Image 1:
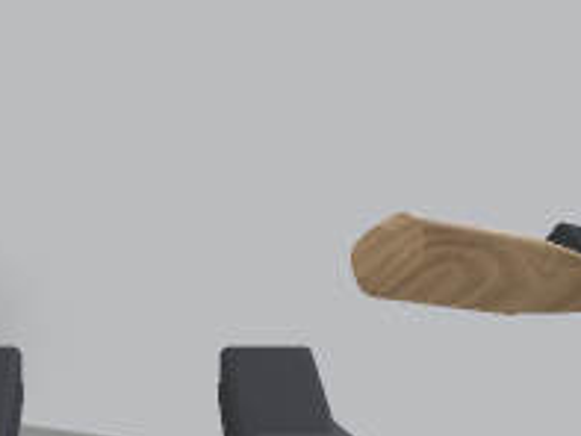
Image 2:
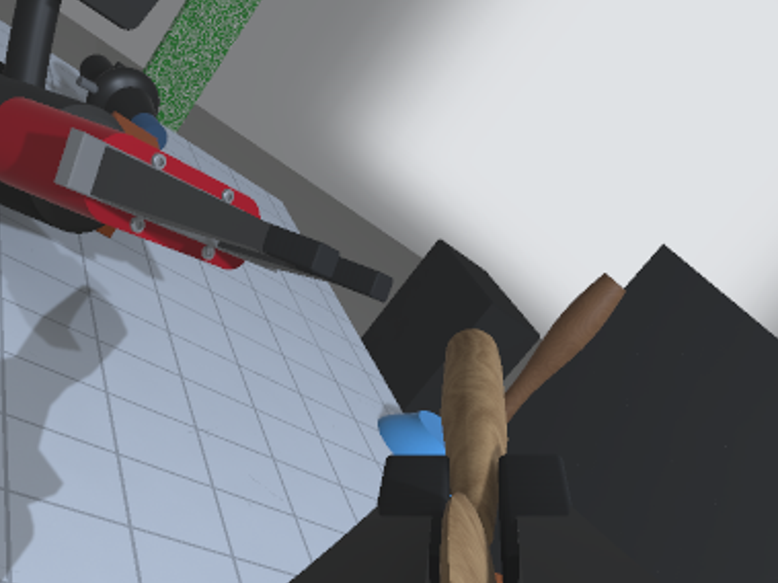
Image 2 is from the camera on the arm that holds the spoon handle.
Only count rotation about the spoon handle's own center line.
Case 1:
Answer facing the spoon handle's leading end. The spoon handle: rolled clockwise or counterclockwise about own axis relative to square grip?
Clockwise

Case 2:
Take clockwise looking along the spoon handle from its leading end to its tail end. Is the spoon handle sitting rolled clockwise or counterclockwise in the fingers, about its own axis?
Clockwise

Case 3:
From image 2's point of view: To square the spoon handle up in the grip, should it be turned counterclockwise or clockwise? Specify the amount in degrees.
Clockwise, 13.4°

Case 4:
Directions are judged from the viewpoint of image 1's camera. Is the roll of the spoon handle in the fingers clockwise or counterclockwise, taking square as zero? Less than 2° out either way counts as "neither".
Clockwise
